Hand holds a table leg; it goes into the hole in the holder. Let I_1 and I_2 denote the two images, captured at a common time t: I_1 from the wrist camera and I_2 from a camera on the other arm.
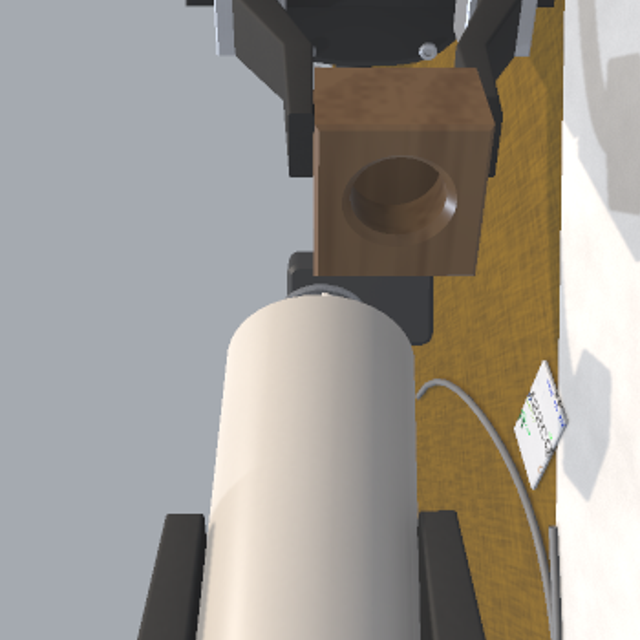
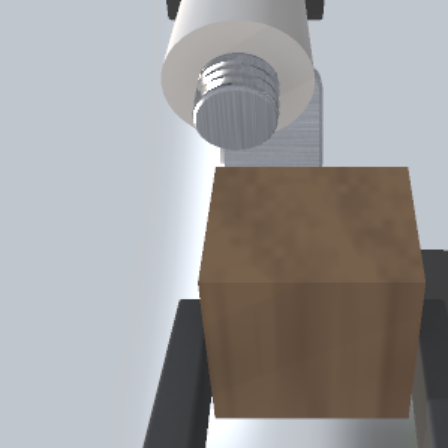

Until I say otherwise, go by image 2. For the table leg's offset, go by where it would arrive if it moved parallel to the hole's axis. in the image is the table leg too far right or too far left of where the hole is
too far left
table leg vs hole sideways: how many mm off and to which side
14.4 mm, left
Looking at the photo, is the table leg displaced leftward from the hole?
Yes
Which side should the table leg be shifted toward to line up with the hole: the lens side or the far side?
the far side
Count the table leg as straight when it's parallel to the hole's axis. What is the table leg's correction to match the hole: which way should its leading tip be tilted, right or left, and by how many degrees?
Left, 2 degrees
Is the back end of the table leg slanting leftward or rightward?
It slants leftward.
